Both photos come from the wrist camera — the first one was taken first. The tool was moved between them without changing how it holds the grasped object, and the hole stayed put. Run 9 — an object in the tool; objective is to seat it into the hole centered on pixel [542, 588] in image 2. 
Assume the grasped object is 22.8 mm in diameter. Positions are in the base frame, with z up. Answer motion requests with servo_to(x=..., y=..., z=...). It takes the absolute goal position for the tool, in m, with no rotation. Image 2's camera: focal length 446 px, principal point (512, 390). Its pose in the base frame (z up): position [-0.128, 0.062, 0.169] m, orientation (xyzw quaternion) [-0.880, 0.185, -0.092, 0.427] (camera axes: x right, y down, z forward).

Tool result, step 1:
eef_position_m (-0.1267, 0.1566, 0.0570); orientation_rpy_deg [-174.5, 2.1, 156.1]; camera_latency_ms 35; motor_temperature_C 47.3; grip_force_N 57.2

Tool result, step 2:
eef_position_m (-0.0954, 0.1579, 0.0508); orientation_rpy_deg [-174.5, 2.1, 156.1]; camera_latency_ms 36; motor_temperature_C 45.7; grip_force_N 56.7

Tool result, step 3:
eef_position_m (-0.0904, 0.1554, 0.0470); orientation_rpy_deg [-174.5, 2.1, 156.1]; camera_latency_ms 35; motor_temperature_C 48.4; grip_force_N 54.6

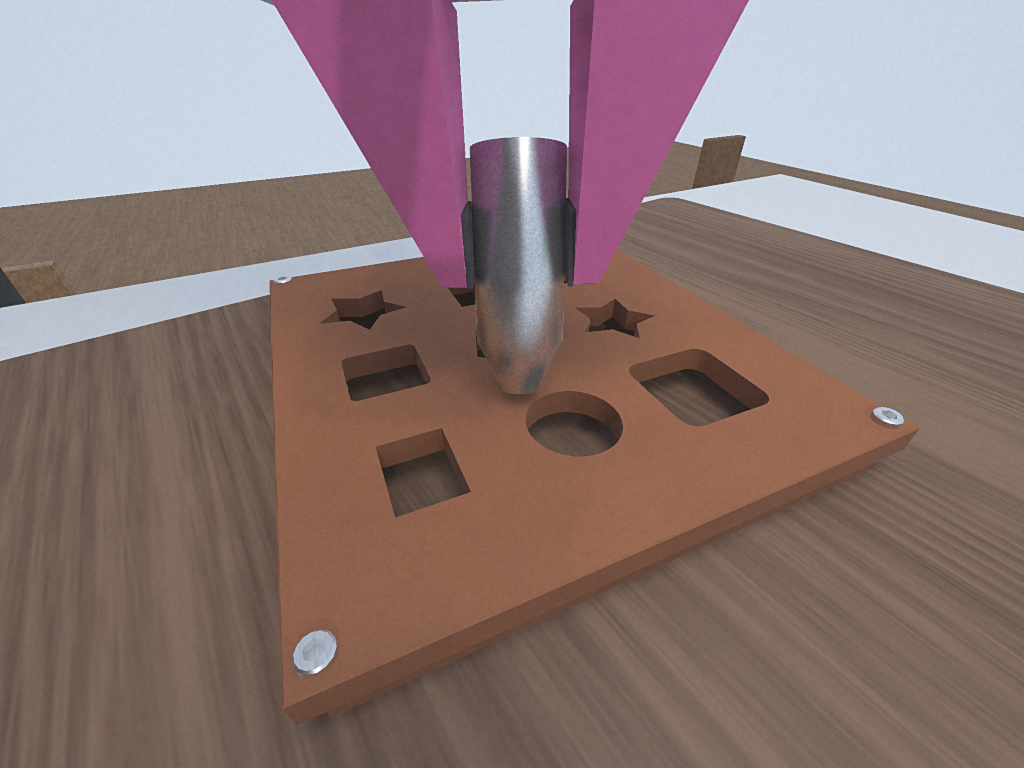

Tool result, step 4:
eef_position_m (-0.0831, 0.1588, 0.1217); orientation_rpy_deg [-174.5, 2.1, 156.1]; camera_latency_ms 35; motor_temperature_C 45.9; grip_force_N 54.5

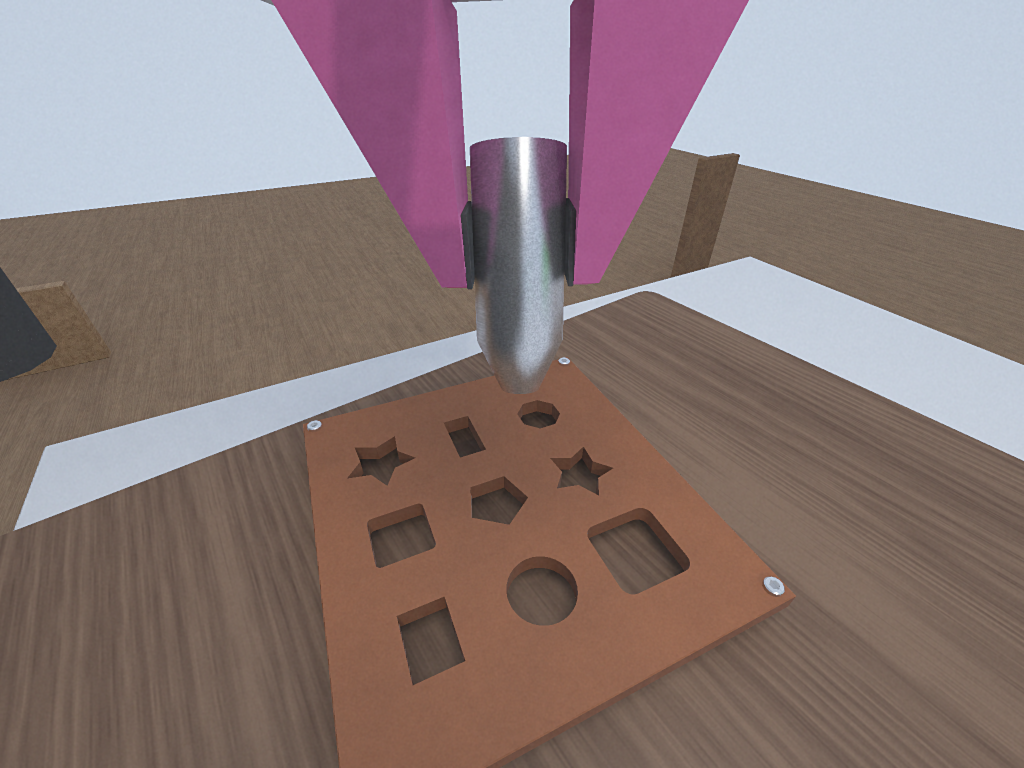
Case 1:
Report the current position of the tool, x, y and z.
(-0.0831, 0.1588, 0.1217)
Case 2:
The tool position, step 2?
(-0.0954, 0.1579, 0.0508)
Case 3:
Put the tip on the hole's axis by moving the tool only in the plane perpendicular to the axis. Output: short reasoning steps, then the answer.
Now at (-0.0831, 0.1588, 0.1217)
Move by (0.0013, -0.0184, 0.0000)
x: -0.0831 + 0.0013 = -0.0818
y: 0.1588 - 0.0184 = 0.1404
z: 0.1217 + 0.0000 = 0.1217
So: servo_to(x=-0.0818, y=0.1404, z=0.1217)
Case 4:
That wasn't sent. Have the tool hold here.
servo_to(x=-0.0831, y=0.1588, z=0.1217)
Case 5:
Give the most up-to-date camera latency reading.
35 ms
